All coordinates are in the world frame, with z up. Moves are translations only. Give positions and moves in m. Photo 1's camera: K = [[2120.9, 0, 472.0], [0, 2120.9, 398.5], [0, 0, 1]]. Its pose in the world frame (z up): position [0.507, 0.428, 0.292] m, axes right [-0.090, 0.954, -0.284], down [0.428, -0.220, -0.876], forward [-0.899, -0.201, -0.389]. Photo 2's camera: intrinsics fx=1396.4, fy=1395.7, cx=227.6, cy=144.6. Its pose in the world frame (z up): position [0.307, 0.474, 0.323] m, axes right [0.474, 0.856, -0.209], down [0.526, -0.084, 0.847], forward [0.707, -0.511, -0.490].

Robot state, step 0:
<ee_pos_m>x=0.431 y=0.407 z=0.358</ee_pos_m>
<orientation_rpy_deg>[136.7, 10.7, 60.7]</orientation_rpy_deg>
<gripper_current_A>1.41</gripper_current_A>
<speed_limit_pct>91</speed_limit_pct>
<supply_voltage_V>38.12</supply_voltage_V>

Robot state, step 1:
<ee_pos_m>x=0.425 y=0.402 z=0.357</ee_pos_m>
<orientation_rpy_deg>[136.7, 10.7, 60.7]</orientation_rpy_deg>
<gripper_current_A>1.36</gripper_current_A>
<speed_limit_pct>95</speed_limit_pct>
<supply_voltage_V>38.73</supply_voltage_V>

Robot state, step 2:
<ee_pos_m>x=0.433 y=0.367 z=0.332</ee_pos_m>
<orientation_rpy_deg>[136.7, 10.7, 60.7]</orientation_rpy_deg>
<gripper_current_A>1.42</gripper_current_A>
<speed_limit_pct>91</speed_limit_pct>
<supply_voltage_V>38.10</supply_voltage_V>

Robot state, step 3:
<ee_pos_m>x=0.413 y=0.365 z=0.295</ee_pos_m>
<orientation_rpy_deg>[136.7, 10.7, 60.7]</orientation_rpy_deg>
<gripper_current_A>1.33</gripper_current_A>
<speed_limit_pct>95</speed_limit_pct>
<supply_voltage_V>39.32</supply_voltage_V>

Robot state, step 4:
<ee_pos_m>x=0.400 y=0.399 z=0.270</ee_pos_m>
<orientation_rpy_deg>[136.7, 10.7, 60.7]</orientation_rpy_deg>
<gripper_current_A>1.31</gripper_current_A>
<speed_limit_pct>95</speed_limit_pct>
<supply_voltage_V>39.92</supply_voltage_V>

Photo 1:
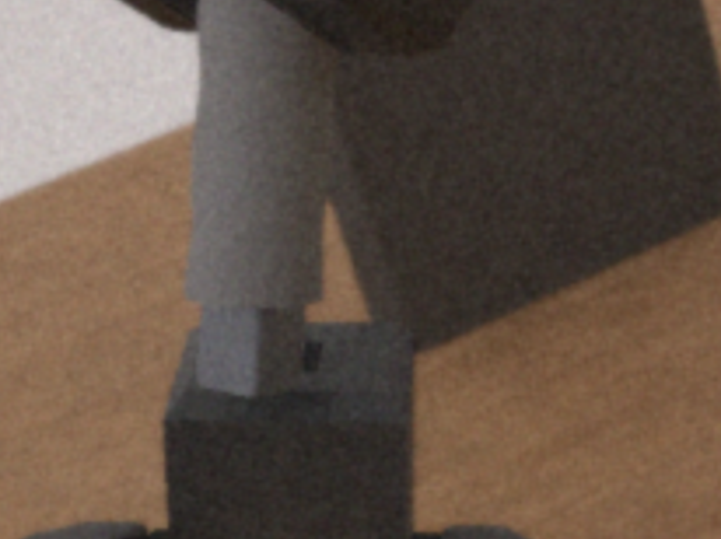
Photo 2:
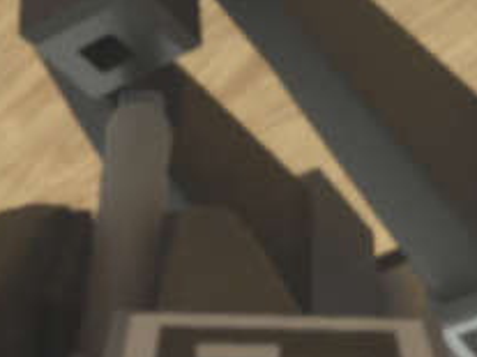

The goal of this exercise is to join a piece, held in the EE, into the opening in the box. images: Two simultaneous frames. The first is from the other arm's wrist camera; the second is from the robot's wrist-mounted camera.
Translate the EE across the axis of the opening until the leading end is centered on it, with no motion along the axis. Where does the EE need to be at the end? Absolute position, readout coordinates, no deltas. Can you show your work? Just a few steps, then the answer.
Now at x=0.400 y=0.399 z=0.270
Move by x=-0.008 y=0.000 z=0.000
x: 0.400 - 0.008 = 0.392
y: 0.399 + 0.000 = 0.399
z: 0.270 + 0.000 = 0.270
Final answer: x=0.392 y=0.399 z=0.270

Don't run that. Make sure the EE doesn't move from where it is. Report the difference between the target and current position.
x=0.000 y=0.000 z=0.000

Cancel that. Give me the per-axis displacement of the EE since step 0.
x=-0.031 y=-0.008 z=-0.088
